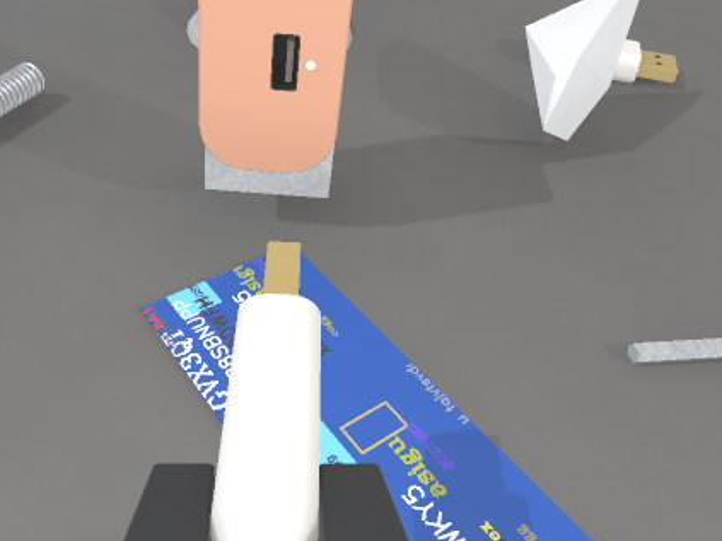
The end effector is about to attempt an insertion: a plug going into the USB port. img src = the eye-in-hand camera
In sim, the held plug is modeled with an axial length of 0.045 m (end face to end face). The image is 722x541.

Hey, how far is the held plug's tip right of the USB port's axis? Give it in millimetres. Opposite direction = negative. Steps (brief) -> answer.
Tip at [283, 273], USB port at [285, 63]
Gap along the axis ≈ 63.4 mm
Pushed straight in, it lands at [298, 59]
Its miss has a component of 13.3 px right
Scale that way ≈ 4.84 px/mm
Offset = 13.3 / 4.84 = 2.7 mm
=> 2.7
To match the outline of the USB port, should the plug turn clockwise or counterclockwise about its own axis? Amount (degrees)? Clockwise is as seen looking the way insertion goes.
Clockwise, 3°
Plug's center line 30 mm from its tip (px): [270, 467]
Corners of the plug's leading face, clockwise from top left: [267, 240], [301, 241], [298, 304], [267, 303]
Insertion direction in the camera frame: [0.07, -0.58, 0.81]
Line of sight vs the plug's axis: 44°
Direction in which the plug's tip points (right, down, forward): [0.07, -0.58, 0.81]
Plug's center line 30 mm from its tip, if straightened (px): [270, 467]
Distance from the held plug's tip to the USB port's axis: 2.9 mm
